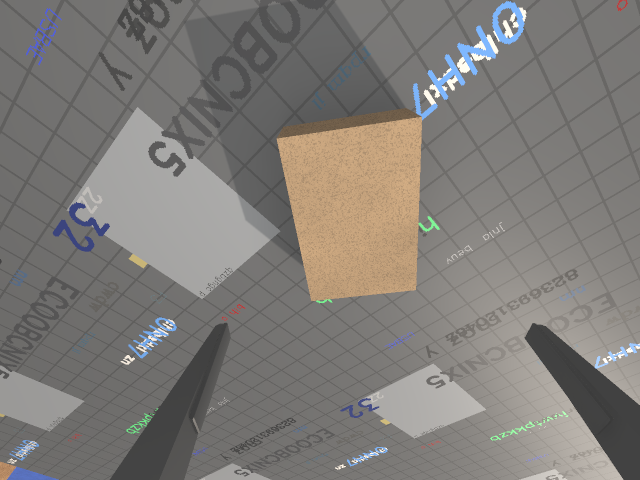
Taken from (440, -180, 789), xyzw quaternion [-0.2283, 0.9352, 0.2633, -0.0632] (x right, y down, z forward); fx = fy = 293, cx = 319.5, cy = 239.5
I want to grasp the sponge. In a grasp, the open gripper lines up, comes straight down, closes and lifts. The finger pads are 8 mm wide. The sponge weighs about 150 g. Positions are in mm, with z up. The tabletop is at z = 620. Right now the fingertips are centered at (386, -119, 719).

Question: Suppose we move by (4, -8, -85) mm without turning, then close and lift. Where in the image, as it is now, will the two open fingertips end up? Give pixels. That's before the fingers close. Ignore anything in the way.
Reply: (266, 203) and (444, 204)

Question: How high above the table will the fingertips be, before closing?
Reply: 14 mm

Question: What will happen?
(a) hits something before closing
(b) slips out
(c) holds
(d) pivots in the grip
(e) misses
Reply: c

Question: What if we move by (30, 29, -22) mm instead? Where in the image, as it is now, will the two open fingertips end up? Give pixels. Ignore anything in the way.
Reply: (154, 309) and (392, 309)

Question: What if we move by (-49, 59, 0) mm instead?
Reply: (289, 439) and (504, 439)
